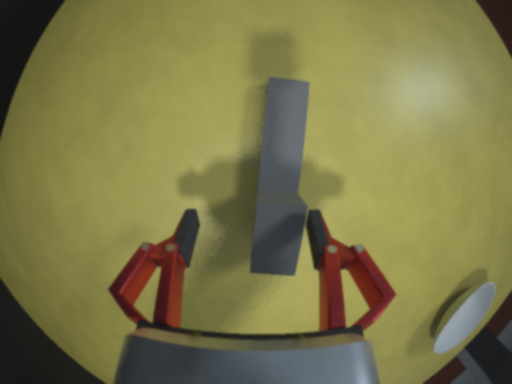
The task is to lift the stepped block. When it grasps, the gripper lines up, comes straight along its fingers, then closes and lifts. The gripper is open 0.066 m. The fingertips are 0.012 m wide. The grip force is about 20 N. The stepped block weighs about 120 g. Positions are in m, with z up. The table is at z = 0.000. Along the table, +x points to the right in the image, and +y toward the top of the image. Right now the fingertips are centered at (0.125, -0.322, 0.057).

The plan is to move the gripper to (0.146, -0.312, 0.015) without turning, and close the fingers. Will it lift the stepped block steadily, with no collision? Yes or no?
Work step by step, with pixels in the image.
Open fingertips: (238, 188) and (322, 188)
Their height above the table: 0.015 m
Way in: clear.
The fingers overlap it by 0.044 m from their tips.
Width at the pads: 0.032 m
Once gripped, the pads press on it head-on.
Weight: about 120 g
Center of mass: (278, 195)
The pads can hold that.
Answer: Yes

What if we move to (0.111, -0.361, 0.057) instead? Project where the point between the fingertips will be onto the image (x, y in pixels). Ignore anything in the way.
(231, 272)

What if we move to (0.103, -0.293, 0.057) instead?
(214, 170)
